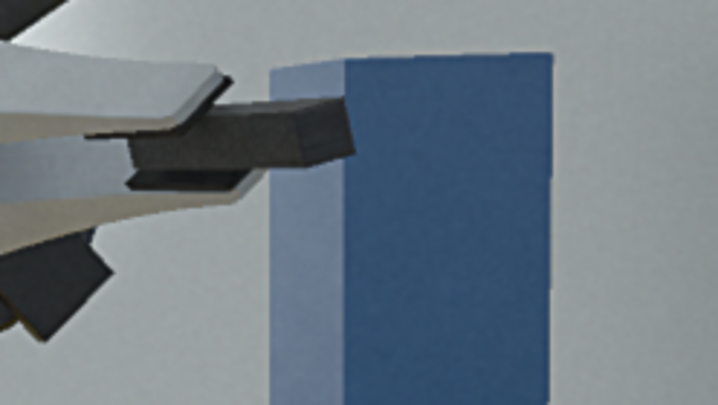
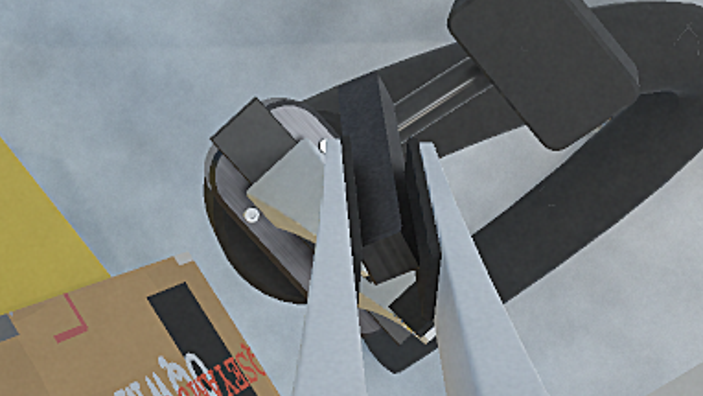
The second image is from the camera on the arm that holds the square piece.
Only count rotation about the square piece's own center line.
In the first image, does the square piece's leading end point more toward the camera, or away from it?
toward
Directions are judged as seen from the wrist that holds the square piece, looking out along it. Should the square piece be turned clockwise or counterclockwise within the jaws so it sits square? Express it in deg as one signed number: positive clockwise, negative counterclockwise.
29
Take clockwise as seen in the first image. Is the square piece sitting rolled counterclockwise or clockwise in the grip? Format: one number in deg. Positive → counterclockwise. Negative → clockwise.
-29
